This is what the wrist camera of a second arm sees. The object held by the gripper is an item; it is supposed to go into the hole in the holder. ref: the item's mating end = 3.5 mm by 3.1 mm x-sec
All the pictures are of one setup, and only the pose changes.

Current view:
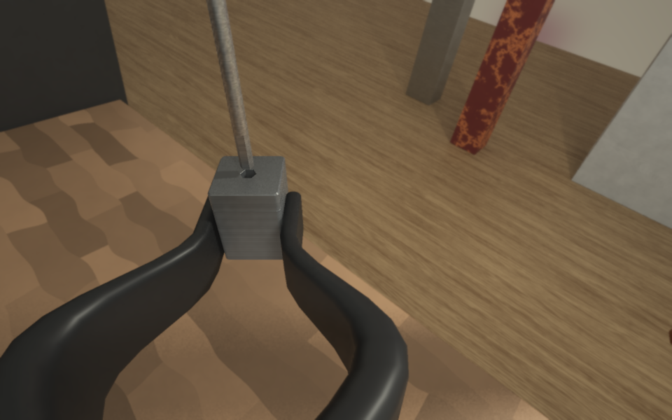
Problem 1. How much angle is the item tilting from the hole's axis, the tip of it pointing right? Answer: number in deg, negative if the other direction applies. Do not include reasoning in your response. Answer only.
0
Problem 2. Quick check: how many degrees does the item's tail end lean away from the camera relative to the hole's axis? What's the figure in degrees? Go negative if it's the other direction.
0

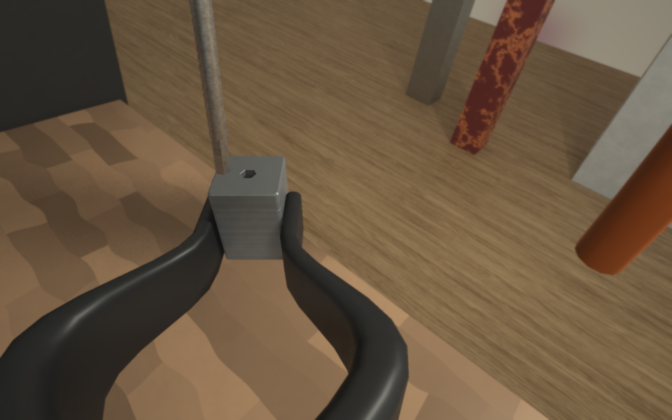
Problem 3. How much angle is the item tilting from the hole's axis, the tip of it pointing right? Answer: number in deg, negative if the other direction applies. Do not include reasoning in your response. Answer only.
-5
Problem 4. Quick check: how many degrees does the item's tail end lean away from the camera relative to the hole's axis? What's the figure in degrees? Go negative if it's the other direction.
-5

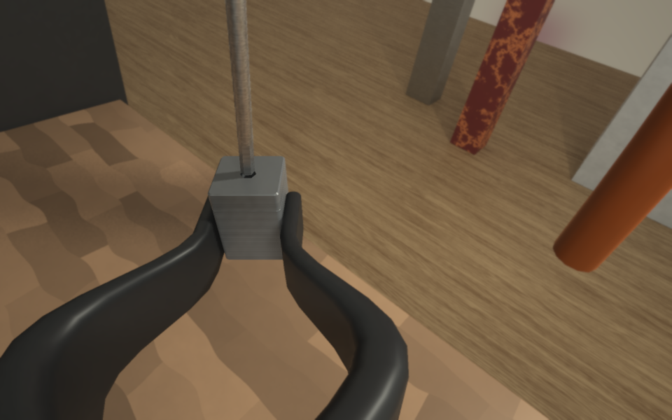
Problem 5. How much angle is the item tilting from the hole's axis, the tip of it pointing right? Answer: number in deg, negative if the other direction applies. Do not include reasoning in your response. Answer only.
-5
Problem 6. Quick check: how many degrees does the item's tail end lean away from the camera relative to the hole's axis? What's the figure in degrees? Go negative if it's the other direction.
-10

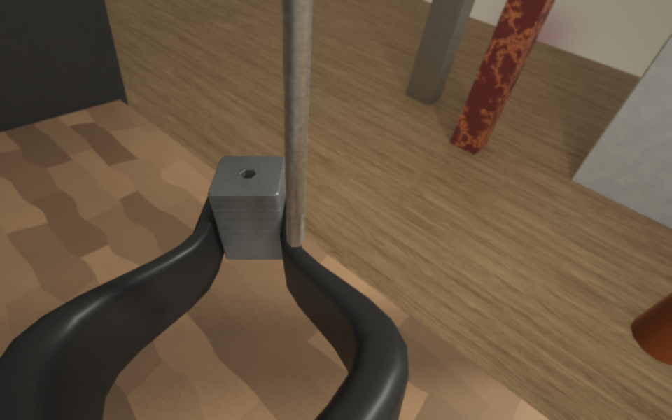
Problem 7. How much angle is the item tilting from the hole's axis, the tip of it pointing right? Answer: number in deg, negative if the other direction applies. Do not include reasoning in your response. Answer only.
-3
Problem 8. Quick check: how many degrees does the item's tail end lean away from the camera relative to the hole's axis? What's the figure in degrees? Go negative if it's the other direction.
-7
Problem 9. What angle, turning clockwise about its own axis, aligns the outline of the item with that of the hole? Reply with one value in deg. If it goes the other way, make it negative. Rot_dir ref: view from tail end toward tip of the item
8

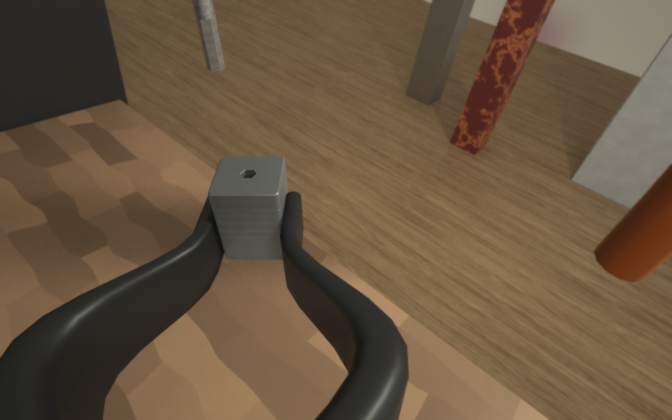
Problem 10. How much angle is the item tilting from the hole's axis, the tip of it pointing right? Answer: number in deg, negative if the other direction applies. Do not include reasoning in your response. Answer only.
0
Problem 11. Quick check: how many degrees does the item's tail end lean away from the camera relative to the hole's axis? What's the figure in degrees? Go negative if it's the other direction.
0
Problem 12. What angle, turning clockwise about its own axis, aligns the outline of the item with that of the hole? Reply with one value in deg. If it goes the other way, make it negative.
11
